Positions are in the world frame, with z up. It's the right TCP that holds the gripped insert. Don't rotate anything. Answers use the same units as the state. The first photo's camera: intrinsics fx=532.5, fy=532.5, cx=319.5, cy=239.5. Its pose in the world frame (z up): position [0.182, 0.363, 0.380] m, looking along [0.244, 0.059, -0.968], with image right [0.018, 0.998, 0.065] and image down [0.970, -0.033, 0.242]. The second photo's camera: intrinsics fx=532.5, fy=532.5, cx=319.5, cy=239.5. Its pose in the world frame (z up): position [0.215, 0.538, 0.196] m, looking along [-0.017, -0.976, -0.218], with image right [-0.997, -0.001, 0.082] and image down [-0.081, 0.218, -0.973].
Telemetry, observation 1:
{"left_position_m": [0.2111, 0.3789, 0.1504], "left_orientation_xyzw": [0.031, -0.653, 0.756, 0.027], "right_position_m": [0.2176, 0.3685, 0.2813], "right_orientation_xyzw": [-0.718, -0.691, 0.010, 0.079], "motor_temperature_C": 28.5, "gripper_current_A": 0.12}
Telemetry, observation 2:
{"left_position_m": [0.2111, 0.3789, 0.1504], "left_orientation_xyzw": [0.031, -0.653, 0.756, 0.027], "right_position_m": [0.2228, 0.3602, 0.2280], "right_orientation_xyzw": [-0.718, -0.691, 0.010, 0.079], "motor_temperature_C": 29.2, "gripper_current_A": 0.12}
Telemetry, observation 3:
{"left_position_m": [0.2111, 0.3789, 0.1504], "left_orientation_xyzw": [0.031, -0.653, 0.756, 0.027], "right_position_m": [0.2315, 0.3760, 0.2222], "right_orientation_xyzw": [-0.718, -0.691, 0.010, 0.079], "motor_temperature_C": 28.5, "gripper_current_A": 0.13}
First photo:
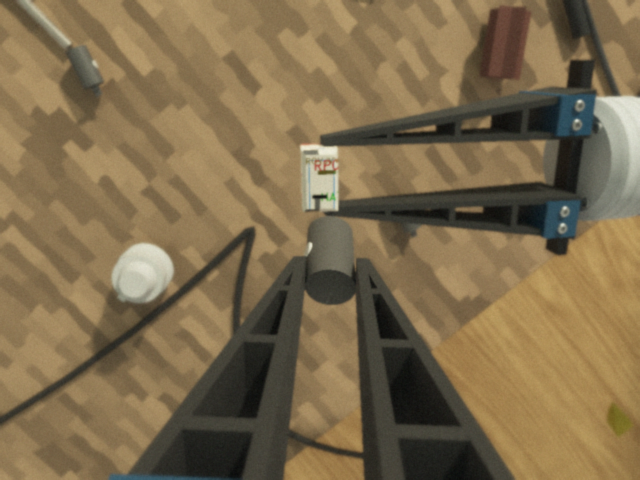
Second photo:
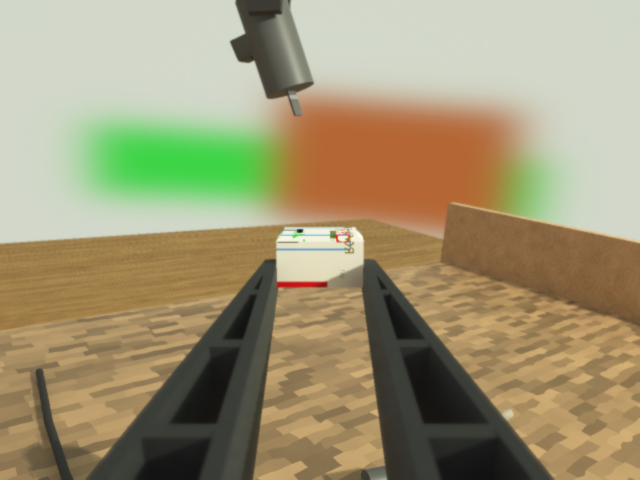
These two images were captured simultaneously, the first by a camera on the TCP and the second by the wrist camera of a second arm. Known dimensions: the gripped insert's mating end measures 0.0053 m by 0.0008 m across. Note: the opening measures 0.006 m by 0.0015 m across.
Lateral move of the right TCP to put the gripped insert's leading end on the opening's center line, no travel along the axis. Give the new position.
[0.2314, 0.3744, 0.2222]
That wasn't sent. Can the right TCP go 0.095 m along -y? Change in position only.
[0.0000, -0.0950, 0.0000]
